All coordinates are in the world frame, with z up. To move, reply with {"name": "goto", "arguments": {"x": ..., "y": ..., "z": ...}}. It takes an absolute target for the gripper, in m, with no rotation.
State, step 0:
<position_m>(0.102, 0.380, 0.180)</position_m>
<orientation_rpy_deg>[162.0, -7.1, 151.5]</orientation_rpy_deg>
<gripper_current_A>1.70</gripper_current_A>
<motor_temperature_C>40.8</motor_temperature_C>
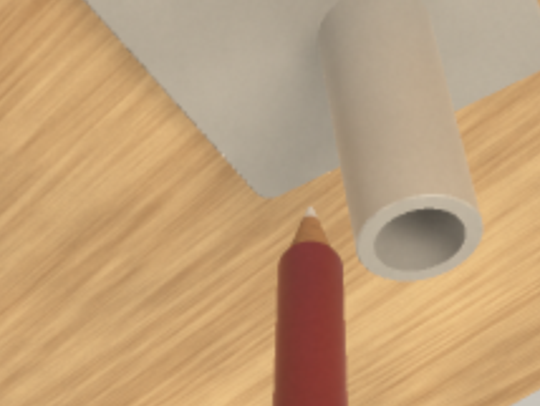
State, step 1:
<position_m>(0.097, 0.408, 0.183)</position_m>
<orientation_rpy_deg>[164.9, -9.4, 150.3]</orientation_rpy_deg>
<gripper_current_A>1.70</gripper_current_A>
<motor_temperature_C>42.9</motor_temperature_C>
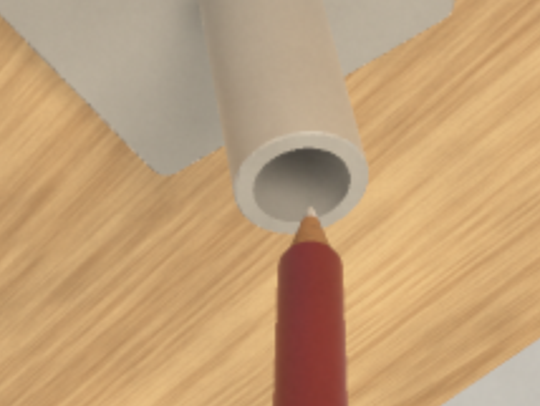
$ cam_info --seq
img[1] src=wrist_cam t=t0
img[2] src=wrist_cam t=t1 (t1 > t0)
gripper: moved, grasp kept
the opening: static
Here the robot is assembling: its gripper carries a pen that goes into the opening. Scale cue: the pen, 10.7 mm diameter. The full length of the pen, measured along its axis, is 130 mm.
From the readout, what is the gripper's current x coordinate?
0.097 m

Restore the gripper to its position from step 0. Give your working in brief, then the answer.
Now at (0.097, 0.408, 0.183)
Move by (0.005, -0.028, -0.003)
x: 0.097 + 0.005 = 0.102
y: 0.408 - 0.028 = 0.380
z: 0.183 - 0.003 = 0.180
So: {"name": "goto", "arguments": {"x": 0.102, "y": 0.380, "z": 0.180}}

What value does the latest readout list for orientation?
[164.9, -9.4, 150.3]

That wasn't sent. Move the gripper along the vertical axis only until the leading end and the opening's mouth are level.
{"name": "goto", "arguments": {"x": 0.097, "y": 0.408, "z": 0.175}}

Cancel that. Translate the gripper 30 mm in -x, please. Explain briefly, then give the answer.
Now at (0.097, 0.408, 0.183)
Move by (-0.030, 0.000, 0.000)
x: 0.097 - 0.030 = 0.067
y: 0.408 + 0.000 = 0.408
z: 0.183 + 0.000 = 0.183
So: {"name": "goto", "arguments": {"x": 0.067, "y": 0.408, "z": 0.183}}
